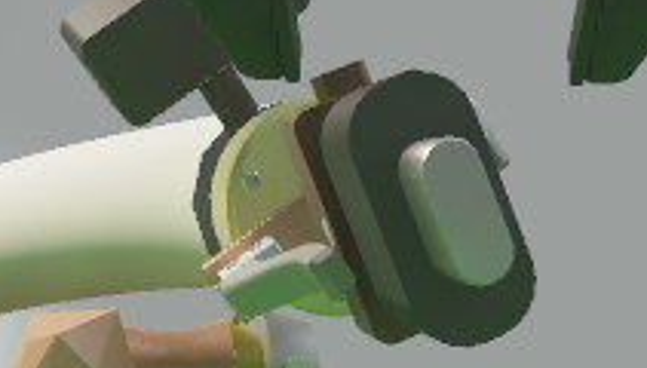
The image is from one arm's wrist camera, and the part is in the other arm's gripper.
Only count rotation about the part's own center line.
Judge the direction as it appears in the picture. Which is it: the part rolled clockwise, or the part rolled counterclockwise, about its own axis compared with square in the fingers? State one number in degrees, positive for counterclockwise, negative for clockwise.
-15
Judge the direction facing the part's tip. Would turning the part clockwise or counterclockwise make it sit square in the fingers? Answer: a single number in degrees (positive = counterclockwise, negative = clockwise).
+15
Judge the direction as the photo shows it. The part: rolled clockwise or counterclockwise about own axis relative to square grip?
Clockwise
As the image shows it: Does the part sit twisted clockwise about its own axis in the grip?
Yes
